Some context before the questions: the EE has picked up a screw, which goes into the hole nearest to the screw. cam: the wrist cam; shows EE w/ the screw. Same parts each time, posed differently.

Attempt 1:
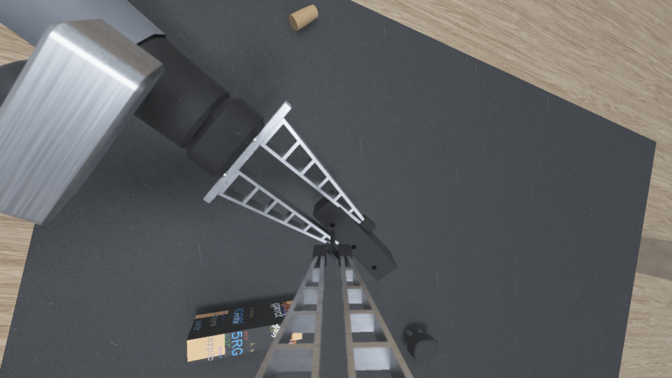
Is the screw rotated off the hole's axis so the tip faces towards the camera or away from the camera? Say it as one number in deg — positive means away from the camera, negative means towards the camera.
0

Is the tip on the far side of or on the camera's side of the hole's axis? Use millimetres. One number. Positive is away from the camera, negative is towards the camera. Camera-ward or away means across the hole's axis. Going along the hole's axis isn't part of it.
0.0

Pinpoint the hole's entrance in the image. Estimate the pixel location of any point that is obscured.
(332, 225)

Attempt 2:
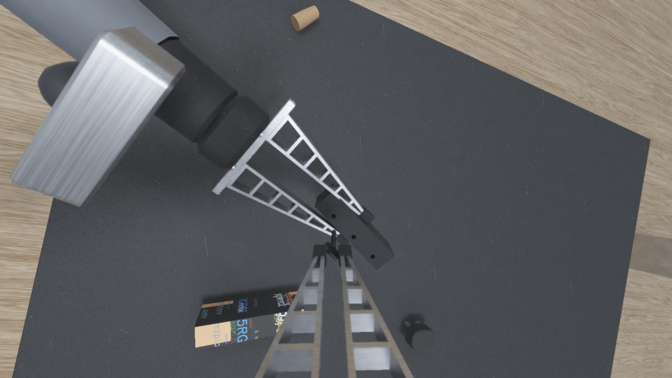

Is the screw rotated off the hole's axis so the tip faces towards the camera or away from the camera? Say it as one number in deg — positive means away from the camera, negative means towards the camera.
1

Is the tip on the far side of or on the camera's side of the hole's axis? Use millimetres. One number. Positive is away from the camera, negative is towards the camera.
2.8

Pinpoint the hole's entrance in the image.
(333, 216)

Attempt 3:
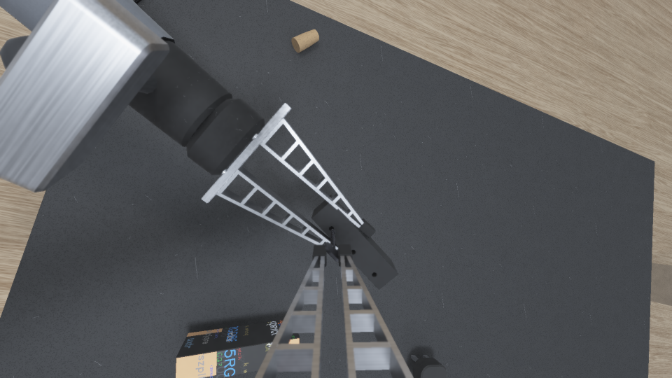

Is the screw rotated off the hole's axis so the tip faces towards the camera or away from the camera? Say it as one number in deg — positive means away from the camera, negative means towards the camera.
-6

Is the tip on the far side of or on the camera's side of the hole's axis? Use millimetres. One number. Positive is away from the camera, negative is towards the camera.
-0.5

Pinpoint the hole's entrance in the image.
(331, 229)

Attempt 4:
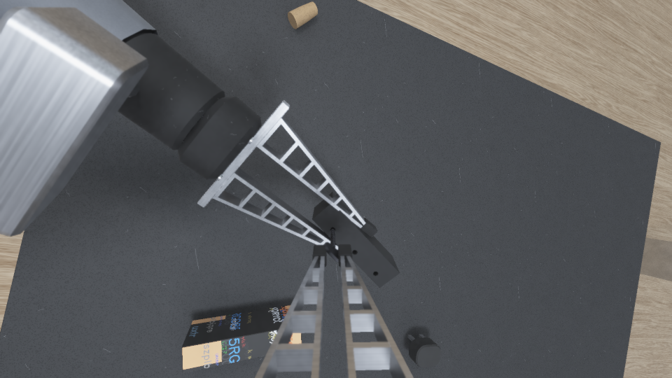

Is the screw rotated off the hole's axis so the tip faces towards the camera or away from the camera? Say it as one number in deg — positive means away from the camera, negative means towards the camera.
0

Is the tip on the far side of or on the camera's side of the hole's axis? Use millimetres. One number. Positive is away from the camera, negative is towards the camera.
0.0

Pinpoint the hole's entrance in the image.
(332, 230)

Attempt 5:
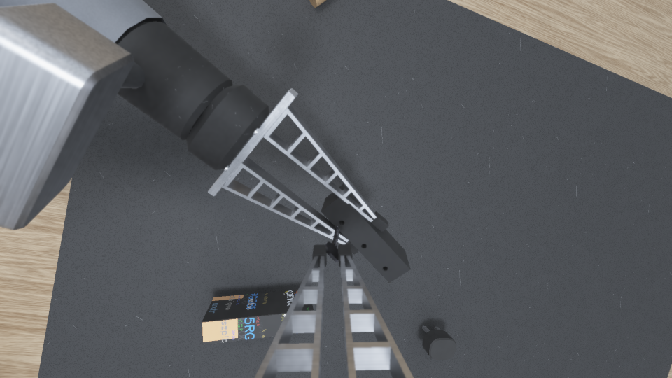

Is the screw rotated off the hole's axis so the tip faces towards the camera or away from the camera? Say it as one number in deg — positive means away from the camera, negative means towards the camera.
-1

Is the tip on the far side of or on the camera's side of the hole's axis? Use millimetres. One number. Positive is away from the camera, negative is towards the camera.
5.1

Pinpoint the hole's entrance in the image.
(341, 222)

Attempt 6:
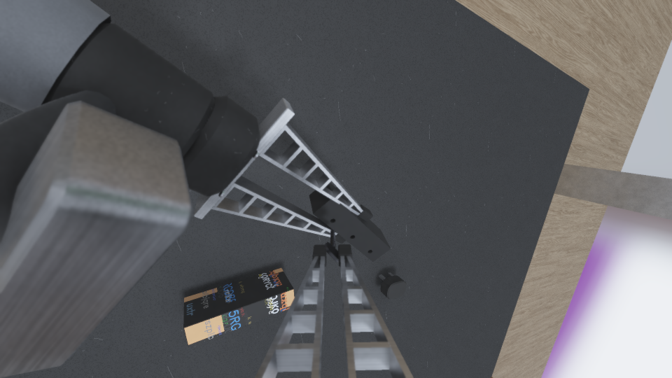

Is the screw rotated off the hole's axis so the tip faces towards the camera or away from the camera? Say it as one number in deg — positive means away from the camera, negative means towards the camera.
17

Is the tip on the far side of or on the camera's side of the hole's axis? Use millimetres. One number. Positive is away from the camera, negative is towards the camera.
1.5

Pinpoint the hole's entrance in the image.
(332, 220)

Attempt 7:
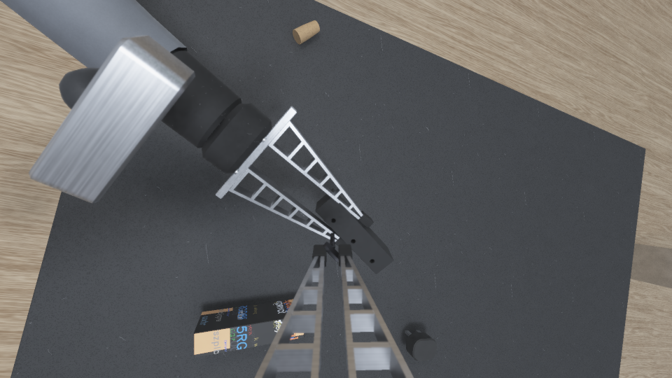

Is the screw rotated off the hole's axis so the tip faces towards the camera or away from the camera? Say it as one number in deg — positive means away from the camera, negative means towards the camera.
3

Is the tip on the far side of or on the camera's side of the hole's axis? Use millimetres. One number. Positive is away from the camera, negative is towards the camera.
1.1

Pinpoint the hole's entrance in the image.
(333, 220)

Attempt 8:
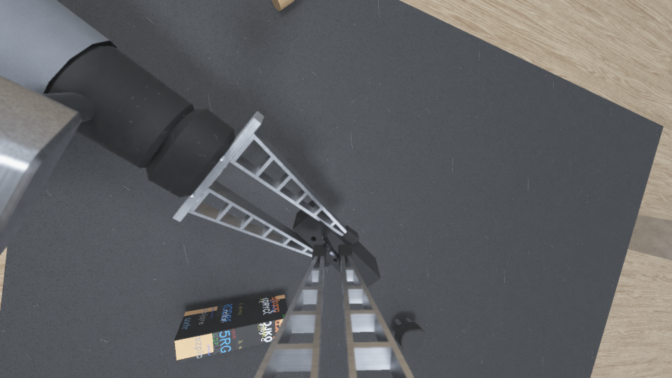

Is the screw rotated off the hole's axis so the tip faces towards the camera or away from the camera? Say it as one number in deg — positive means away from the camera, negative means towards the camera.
15

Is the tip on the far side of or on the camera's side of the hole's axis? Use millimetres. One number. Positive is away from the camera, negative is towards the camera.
-3.4

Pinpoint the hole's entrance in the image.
(313, 239)
